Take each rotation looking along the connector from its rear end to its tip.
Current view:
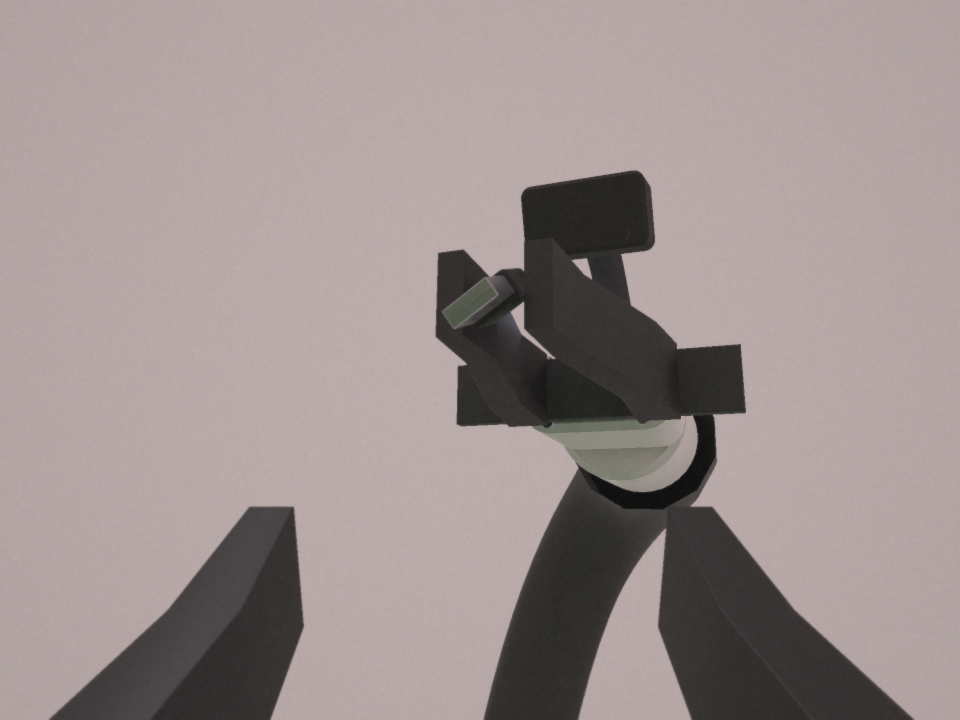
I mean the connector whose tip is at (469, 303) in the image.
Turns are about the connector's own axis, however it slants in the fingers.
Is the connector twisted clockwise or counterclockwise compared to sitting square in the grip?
clockwise
